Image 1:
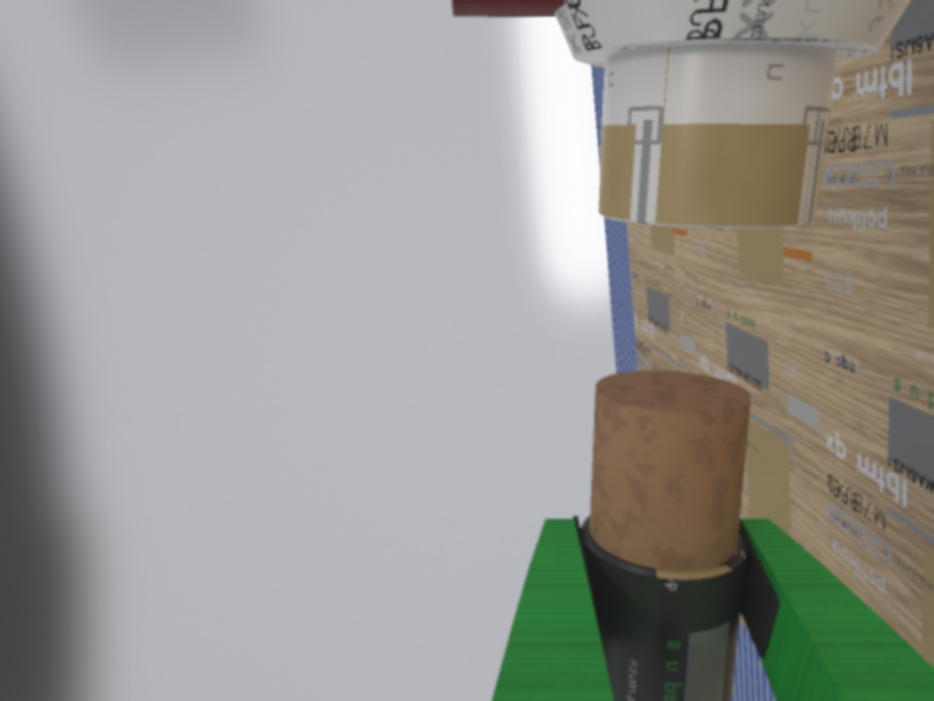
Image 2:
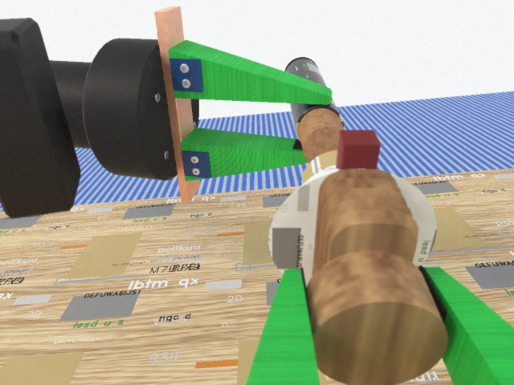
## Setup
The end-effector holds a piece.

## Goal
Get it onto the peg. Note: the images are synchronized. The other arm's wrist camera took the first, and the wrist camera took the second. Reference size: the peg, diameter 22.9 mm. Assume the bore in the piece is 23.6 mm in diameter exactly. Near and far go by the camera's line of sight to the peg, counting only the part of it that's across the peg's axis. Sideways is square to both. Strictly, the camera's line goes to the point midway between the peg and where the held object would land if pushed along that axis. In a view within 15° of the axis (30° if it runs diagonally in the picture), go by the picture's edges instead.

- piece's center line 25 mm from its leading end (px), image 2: (344, 214)
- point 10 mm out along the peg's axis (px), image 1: (675, 325)
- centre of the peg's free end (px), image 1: (671, 389)
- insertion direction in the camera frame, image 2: [-0.01, -0.54, 0.84]
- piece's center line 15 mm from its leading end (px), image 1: (712, 107)
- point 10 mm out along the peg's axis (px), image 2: (329, 157)
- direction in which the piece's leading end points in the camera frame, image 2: [0.03, -0.54, 0.84]
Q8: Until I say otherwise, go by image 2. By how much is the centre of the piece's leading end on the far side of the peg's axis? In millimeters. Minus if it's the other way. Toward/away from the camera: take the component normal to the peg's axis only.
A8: 3
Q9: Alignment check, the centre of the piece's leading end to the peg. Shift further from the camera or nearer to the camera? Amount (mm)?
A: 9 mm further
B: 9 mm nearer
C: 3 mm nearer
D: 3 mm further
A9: C
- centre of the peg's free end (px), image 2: (326, 148)
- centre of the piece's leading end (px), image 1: (702, 216)
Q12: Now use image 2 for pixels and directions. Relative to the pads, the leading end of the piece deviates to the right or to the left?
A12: right
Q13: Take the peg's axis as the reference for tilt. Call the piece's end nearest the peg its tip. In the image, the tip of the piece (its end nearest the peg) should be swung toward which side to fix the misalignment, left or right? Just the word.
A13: left
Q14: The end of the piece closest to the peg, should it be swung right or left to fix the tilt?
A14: It should be swung left.
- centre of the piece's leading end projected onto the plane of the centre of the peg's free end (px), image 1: (689, 388)
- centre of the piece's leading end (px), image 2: (336, 180)
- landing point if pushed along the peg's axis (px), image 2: (326, 153)
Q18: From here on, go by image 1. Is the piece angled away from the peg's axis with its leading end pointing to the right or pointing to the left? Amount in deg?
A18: 1 deg left
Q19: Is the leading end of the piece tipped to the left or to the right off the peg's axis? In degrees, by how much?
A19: 1 deg left
